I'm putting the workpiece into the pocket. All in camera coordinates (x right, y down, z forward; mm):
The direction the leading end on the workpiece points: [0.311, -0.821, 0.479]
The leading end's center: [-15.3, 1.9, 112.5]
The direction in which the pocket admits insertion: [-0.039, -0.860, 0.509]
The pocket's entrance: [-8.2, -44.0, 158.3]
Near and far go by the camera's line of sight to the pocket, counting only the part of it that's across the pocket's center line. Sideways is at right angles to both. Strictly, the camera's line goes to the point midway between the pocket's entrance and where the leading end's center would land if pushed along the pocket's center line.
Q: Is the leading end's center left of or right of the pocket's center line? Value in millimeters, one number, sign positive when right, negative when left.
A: -10.7
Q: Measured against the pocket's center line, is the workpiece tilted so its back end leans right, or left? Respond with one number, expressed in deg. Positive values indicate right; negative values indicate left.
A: -20
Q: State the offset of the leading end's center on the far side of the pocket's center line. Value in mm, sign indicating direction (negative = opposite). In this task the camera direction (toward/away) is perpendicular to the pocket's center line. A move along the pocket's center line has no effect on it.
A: -15.3
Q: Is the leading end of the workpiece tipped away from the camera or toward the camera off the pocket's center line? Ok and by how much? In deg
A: Toward, 2°
